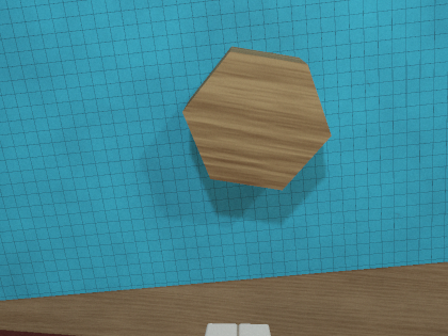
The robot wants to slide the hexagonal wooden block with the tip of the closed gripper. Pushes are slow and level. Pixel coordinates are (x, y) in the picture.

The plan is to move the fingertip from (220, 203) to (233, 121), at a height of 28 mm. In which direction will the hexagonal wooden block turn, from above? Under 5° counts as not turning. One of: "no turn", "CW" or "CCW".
CW
